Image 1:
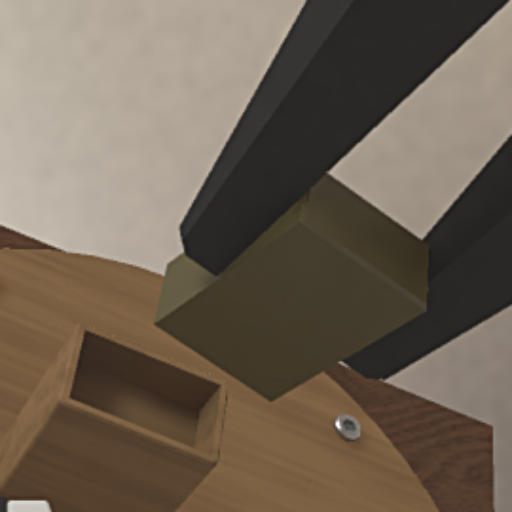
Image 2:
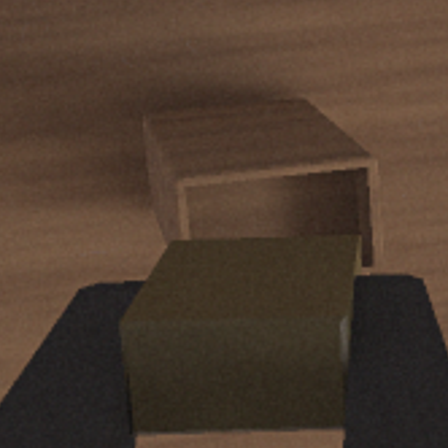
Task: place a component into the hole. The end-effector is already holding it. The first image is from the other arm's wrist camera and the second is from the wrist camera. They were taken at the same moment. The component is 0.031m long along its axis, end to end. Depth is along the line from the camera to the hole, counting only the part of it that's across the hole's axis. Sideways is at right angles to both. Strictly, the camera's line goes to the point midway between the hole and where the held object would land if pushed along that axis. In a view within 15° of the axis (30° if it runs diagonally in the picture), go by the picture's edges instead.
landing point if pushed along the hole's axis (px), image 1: x=175, y=386
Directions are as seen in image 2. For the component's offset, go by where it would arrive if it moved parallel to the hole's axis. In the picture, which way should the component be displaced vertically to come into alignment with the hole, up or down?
Up
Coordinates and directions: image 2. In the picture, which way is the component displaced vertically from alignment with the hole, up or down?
Down
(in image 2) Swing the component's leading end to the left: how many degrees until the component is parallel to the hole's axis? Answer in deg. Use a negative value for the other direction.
+15
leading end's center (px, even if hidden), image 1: x=216, y=334
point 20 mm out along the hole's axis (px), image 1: x=201, y=318
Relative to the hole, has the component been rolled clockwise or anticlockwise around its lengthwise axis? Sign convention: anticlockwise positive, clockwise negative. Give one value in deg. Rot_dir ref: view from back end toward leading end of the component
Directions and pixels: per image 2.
-2
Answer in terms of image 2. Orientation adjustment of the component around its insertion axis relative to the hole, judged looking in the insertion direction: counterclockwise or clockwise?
counterclockwise
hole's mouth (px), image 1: x=147, y=391
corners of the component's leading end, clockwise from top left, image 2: x=177, y=243, x=355, y=238, x=359, y=325, x=184, y=330
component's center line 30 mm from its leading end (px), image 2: x=238, y=373
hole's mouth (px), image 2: x=282, y=227
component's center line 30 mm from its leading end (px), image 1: x=362, y=237
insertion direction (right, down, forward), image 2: [-0.27, -0.27, 0.92]
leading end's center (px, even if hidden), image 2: x=269, y=284
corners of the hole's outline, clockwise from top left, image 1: x=85, y=329, x=221, y=385, x=211, y=455, x=69, y=398
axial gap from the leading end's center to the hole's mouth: 15 mm
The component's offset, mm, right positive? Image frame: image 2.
-4 mm
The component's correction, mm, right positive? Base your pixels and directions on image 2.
4 mm
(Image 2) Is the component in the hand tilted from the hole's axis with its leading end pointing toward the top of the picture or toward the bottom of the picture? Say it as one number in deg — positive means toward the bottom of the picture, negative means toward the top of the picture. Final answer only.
0
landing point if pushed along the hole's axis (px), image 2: x=250, y=252
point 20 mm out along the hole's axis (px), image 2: x=311, y=268
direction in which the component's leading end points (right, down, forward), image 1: [-0.52, 0.52, 0.67]
